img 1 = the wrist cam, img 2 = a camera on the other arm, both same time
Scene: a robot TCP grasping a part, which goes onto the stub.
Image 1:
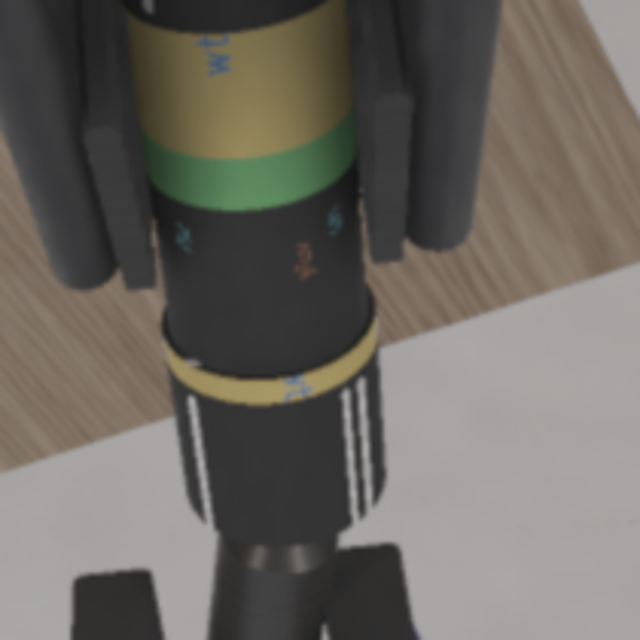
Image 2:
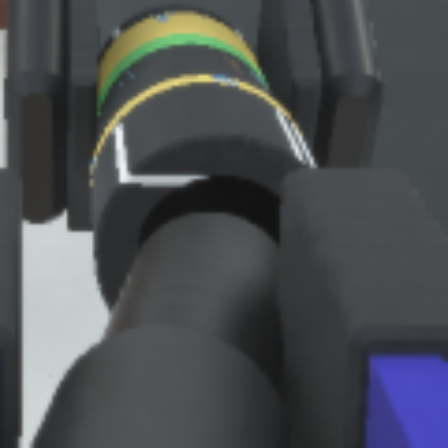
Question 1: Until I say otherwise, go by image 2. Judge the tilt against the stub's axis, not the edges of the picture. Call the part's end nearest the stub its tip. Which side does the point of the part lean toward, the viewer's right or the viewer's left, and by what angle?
The viewer's right, 10°
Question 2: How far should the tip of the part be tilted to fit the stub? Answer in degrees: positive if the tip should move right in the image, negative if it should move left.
-10°
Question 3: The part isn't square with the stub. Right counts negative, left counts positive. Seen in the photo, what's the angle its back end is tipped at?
10°
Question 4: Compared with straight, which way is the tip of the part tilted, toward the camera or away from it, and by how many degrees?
Toward the camera, 4°
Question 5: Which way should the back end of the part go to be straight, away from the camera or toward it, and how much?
Toward the camera, 4 degrees.
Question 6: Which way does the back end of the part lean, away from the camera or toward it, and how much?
Away from the camera, 4 degrees.
